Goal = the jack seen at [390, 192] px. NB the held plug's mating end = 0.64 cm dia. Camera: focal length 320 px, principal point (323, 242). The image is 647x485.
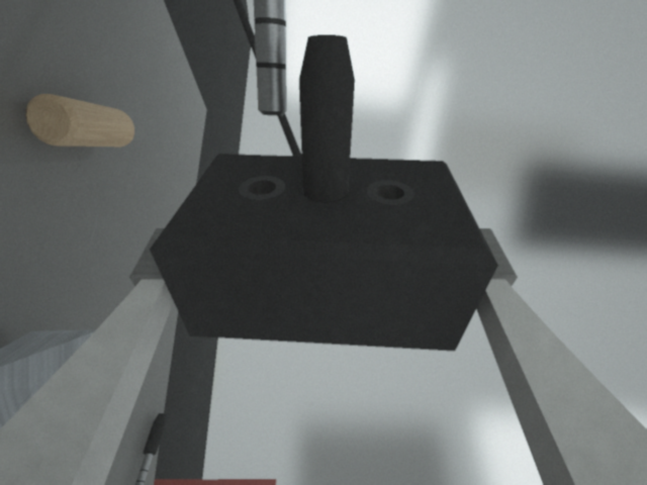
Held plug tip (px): (272, 114)
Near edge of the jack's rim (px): (391, 199)
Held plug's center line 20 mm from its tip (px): (269, 5)
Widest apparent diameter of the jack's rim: 29 px
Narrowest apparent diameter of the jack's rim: 14 px
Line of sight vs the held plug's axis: 86.1 degrees
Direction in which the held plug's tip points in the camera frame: [-0.04, 0.90, 0.43]
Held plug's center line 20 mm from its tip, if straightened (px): (261, 2)
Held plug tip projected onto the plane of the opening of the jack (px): (279, 181)
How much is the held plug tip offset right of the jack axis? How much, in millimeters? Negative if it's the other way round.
-27.9
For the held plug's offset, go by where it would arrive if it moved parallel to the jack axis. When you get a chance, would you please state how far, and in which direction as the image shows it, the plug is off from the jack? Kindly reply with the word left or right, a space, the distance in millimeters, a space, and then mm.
left 27.9 mm
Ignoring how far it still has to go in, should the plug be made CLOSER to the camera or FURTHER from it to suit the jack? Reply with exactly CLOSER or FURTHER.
CLOSER
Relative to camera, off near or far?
Far
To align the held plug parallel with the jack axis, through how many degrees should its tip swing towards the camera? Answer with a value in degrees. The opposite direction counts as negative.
-15.0
